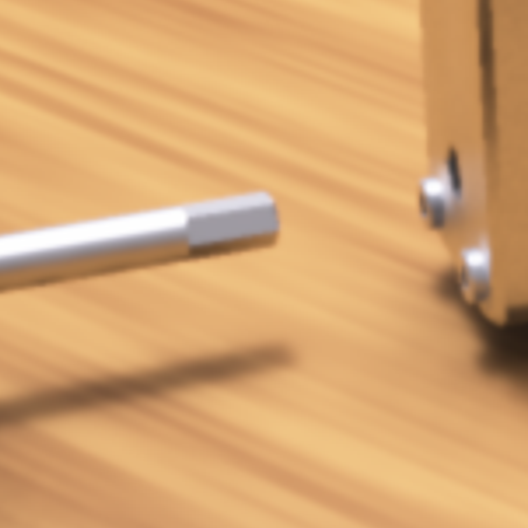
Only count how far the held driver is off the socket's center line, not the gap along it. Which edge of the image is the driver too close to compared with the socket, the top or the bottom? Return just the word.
bottom
